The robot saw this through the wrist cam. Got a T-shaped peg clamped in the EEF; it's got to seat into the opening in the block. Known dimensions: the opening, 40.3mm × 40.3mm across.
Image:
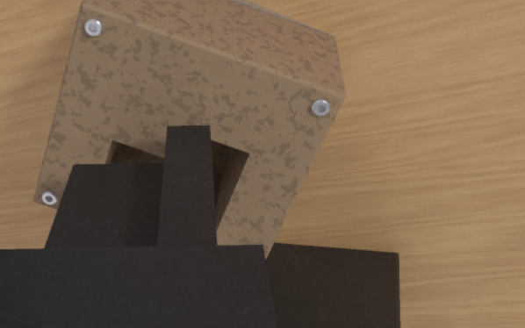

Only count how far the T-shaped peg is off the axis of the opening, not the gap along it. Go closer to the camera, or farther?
Farther.
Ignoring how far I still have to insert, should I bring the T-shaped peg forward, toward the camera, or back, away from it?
I should bring it back.
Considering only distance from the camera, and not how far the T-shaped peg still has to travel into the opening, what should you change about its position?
Move it farther from the camera
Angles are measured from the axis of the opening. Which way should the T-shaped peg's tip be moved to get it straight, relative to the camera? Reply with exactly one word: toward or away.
toward
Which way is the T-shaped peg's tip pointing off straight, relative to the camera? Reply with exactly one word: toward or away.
away
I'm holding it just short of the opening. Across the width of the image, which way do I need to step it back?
To the right.
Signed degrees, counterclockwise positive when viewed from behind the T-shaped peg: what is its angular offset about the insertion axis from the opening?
+18
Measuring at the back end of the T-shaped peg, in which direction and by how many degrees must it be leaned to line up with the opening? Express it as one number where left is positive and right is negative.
+8°
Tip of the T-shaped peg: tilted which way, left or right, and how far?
8° to the left
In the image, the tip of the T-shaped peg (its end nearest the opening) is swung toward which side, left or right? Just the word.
left
